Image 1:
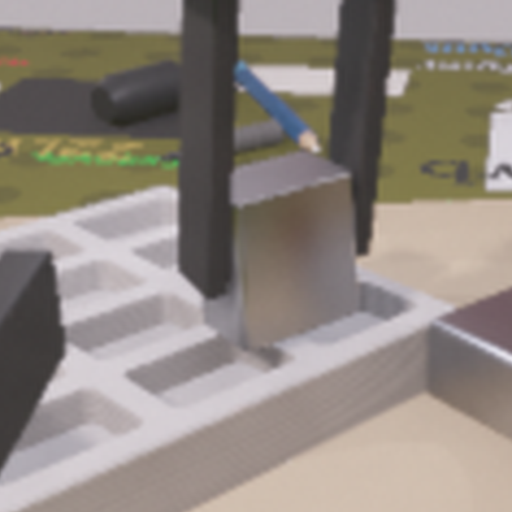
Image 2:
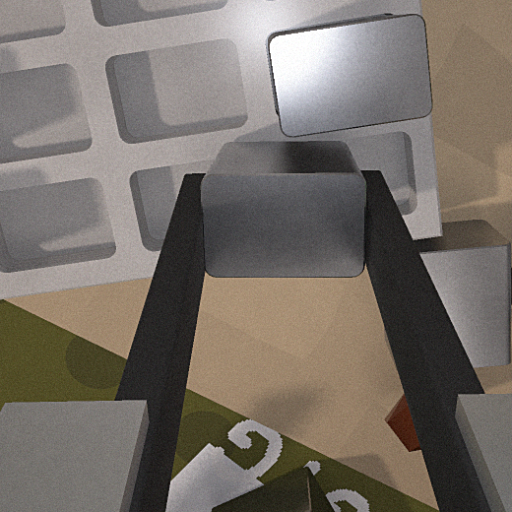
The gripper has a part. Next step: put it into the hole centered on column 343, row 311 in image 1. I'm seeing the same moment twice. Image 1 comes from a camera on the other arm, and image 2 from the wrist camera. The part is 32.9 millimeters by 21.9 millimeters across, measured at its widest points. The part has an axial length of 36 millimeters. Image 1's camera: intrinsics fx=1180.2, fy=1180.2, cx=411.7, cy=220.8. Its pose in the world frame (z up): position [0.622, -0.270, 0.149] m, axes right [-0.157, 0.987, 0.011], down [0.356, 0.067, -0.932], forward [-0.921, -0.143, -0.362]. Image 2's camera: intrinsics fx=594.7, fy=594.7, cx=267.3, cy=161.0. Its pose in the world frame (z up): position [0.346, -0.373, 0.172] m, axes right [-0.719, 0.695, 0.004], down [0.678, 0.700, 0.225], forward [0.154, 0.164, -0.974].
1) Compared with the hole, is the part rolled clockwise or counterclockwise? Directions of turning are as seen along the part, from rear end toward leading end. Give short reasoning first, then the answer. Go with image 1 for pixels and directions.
Across its leading end, its midline runs from (222, 337) to (337, 297)
Matched to the hole, that would run from (227, 341) to (332, 295)
So it's rolled about 8° clockwise
So: Clockwise
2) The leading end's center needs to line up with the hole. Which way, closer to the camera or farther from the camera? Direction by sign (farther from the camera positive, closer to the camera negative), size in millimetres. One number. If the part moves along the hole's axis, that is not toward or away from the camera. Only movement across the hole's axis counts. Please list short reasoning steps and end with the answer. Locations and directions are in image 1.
Image 1: leading end at (281, 317), hole at (343, 311)
Image 2: leading end at (284, 182), hole at (350, 181)
Let g be the gap along the axis, d the offset away from image 1's camera, and s the offset to the right in image 1
s ≈ -15.3 mm
In image 1 it looks -1.1 mm out along the axis: 0.9 g + 0.43 d + 0.01 s = -1.1
In image 2 it looks -15.1 mm across the axis (right is positive): 0.87 d + 0.48 s = -15.1
Solving: g = 3.2 mm, d = -8.9 mm
So: +8.9
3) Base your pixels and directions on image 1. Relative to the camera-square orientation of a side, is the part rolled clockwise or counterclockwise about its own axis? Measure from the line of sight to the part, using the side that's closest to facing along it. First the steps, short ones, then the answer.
Across its leading end, its midline runs from (222, 337) to (337, 297)
Square to the camera, that would run from (213, 323) to (349, 311)
So it's rolled about 30° counterclockwise
So: Counterclockwise
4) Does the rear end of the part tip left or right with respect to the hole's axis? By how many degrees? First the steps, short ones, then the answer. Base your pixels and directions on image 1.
Leading end at (281, 317)
30 mm back along its center line: (272, 202)
If it were straight, that would be at (278, 201)
The difference has a component of 5.4 px left
At about 4.3 px/mm, that's 5.4 / 4.3 = 1.3 mm
Its rear end leans asin(1.3 / 30) = 2° that way, so its leading end points right
So: 2 degrees left
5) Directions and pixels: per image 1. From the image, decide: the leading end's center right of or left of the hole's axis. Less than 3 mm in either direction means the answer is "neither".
Left
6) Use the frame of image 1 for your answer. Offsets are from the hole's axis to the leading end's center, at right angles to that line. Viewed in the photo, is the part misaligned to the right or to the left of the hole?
Left
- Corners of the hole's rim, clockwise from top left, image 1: (261, 317), (361, 279), (423, 305), (323, 348)
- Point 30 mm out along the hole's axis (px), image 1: (342, 200)
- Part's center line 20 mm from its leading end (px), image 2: (284, 204)
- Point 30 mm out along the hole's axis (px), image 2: (370, 217)
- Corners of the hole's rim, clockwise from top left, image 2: (281, 148), (410, 129), (418, 213), (293, 231)
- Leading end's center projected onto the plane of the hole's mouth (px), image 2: (284, 179)
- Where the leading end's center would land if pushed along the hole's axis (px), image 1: (282, 329)
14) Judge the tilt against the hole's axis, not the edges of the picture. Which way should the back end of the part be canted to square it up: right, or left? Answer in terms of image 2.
It should be canted right.
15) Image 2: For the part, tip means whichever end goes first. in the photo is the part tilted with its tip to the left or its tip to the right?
right
